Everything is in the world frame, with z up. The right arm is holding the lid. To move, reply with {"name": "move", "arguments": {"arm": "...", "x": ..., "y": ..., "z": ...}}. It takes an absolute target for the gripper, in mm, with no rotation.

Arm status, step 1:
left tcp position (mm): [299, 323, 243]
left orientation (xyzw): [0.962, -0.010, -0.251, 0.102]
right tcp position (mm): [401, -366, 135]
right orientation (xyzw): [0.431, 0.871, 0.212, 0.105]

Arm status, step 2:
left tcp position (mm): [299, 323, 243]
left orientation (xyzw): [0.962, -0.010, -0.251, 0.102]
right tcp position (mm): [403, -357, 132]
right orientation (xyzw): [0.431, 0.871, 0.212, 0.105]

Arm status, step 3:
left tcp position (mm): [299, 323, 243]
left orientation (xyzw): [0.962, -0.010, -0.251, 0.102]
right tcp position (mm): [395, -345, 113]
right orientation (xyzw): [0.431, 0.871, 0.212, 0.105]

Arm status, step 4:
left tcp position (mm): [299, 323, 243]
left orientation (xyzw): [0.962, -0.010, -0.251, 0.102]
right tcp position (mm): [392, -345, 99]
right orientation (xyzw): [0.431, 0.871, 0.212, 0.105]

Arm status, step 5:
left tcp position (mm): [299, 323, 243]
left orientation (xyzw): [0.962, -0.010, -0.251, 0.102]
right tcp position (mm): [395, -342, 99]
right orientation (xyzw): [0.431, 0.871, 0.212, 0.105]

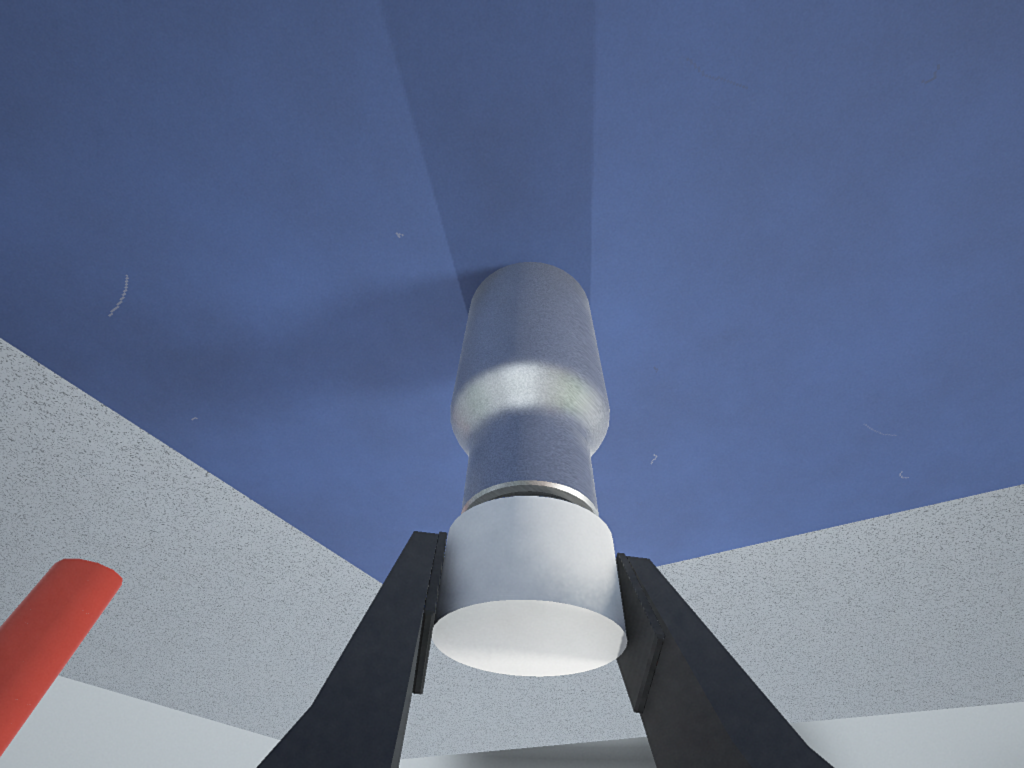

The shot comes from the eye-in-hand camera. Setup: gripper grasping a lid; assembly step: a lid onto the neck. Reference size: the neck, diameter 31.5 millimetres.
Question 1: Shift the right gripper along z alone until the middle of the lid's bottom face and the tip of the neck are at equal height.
{"name": "move", "arguments": {"arm": "right", "x": 395, "y": -342, "z": 94}}

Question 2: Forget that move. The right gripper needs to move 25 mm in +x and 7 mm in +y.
{"name": "move", "arguments": {"arm": "right", "x": 420, "y": -335, "z": 99}}

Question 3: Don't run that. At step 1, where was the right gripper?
[401, -366, 135]

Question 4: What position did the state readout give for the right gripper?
[395, -342, 99]
